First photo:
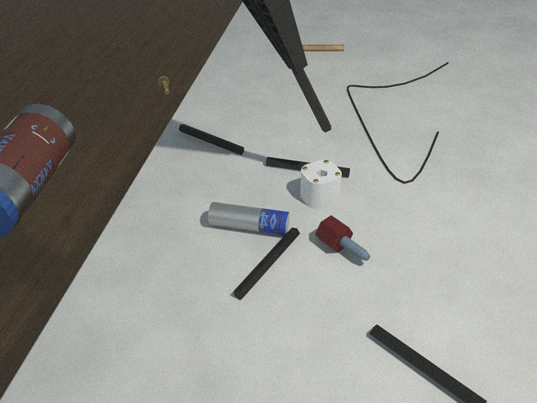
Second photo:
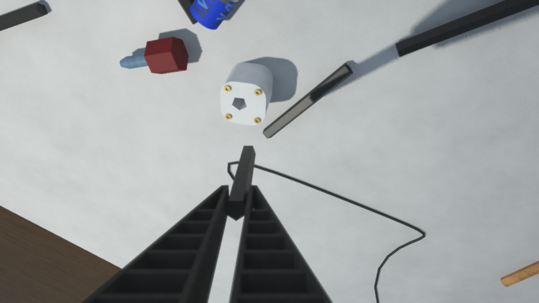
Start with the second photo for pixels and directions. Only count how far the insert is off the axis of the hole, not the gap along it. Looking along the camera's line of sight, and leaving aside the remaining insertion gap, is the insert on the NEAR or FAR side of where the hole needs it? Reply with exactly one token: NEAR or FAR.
FAR
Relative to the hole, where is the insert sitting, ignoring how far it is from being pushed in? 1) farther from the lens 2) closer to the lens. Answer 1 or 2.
1
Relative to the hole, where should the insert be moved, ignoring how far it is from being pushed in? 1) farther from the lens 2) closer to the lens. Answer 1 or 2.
2
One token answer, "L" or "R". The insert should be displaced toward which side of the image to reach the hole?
L
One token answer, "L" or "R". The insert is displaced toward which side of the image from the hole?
R
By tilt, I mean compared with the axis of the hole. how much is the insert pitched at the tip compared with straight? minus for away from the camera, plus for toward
-25°
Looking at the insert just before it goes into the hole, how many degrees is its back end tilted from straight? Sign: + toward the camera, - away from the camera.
+25°
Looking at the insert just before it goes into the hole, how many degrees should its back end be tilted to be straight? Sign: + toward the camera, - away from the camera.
-25°
